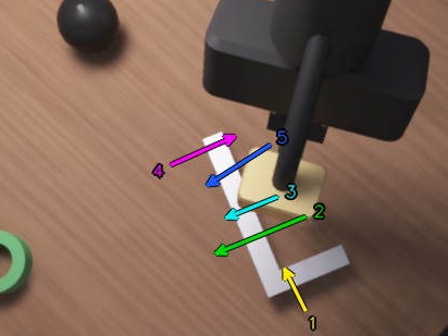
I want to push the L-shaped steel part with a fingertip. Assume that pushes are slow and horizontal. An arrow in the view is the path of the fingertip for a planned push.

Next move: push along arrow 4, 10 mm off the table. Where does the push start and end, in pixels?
From (171, 164) to (233, 136)

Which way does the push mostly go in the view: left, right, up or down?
right

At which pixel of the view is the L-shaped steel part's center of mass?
(263, 229)

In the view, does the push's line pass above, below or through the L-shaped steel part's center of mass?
Above it

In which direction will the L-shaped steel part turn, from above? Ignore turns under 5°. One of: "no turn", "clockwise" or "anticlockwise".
clockwise
